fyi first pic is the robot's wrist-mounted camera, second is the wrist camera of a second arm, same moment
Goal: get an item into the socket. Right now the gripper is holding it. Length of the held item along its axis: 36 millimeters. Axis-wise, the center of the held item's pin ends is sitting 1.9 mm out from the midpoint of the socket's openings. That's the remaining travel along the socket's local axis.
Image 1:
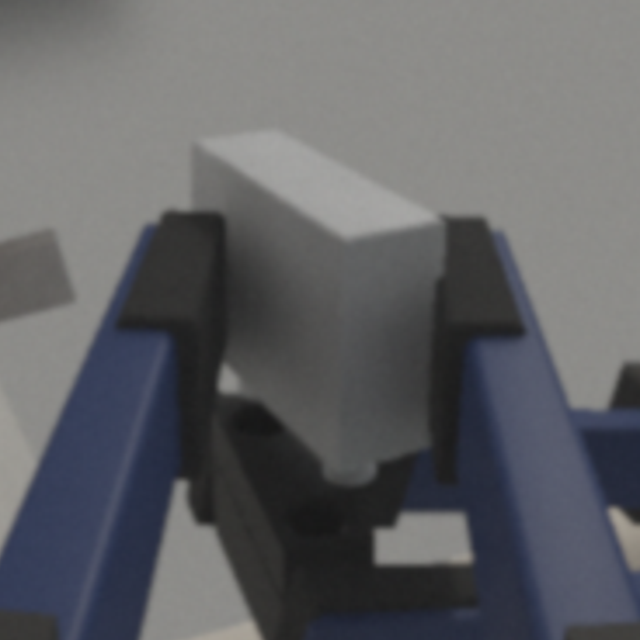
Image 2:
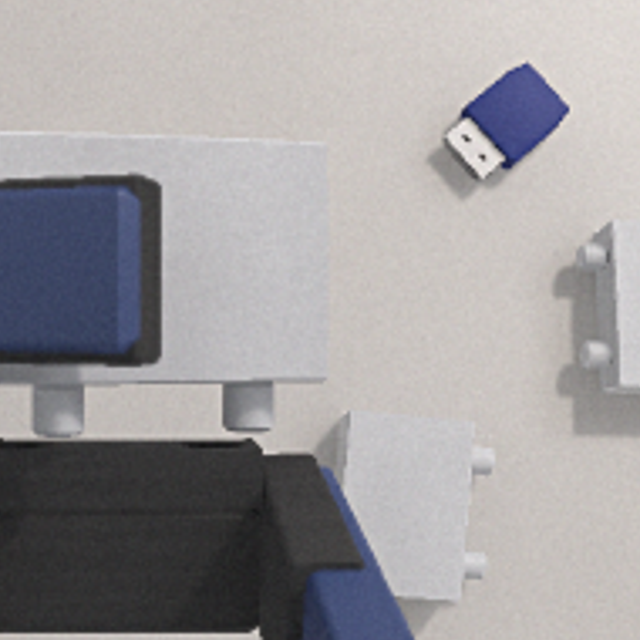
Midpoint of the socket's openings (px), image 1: (286, 465)
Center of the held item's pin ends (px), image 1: (302, 431)
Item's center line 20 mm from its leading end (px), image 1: (304, 297)
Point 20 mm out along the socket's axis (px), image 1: (287, 329)
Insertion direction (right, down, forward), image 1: [-0.02, 0.97, 0.25]
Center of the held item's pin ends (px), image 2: (155, 432)
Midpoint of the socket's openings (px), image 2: (117, 444)
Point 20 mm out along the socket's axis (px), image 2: (117, 288)
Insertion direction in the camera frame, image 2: [0.00, 1.00, 0.03]
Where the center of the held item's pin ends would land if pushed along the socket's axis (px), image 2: (155, 447)
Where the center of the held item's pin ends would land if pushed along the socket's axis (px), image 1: (302, 443)
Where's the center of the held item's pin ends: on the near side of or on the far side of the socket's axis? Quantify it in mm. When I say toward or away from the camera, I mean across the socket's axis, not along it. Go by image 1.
6 mm to the far side
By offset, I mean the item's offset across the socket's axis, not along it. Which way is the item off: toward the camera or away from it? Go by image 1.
Away from the camera, 6 mm.
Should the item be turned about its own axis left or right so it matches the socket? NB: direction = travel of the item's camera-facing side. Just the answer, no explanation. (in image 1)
Left
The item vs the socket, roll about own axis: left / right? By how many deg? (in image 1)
11 degrees right
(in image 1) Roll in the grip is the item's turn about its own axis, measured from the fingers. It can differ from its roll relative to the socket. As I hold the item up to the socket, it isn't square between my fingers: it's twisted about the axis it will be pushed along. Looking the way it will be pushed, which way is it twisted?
Counterclockwise
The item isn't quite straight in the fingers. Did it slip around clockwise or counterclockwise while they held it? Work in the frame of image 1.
It slipped around counterclockwise, 30 degrees.
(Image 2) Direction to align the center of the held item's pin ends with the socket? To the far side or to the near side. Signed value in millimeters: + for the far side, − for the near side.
+4
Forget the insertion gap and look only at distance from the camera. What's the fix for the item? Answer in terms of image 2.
Move it away from the camera.
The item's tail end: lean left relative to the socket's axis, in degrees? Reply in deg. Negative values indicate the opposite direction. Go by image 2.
0
